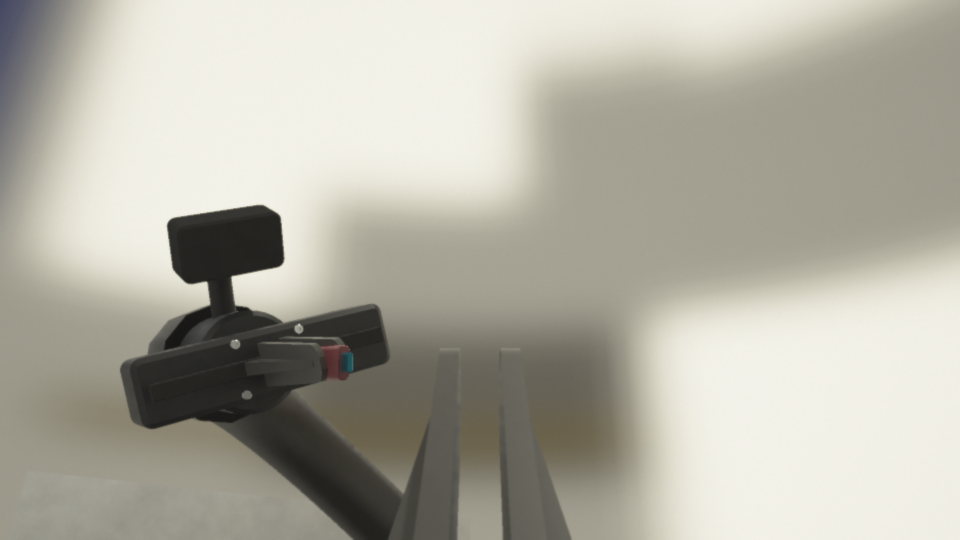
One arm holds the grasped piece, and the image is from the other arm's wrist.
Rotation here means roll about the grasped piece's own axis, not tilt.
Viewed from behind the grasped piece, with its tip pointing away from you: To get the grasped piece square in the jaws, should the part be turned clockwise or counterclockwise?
clockwise

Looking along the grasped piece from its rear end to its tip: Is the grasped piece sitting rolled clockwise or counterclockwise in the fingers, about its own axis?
counterclockwise

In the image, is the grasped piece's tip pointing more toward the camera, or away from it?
toward

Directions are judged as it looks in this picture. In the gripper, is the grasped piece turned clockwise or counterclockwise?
clockwise
